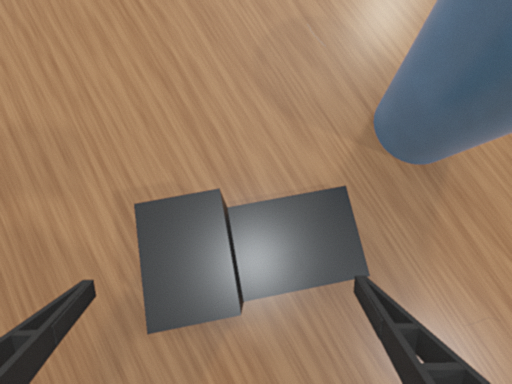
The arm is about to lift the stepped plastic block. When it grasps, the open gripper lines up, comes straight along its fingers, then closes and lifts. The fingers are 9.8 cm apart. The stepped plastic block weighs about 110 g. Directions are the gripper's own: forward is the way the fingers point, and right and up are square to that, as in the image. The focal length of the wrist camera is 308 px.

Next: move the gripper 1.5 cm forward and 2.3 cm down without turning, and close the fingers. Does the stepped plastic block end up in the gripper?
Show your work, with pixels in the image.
Open fingertips: [120, 313] and [339, 309]
Their height above the table: 2.0 cm
Way in: clear.
The fingers overlap it by 1.1 cm from their tips.
They meet a corner or a slope.
That's too steep for friction to hold.
Answer: No.
